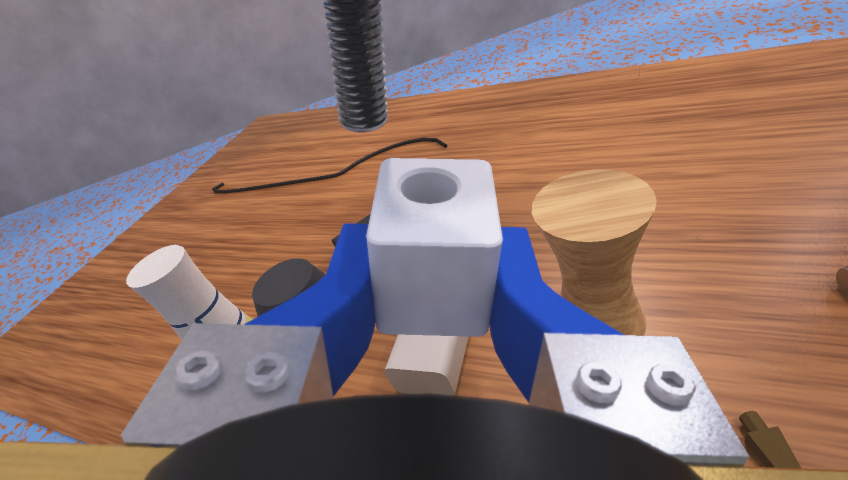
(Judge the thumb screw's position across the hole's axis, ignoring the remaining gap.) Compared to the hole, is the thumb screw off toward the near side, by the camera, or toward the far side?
Toward the far side, 16.1 mm.
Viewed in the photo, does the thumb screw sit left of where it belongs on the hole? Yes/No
Yes
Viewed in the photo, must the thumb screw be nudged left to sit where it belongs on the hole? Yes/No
No
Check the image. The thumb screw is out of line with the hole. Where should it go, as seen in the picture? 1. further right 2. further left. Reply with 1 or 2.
1
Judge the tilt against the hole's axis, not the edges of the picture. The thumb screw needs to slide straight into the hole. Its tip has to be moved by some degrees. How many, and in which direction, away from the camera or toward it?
3 degrees, toward the camera.
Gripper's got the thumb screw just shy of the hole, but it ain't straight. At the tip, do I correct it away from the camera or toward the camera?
Toward
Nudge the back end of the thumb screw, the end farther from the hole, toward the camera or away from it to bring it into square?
Away from it
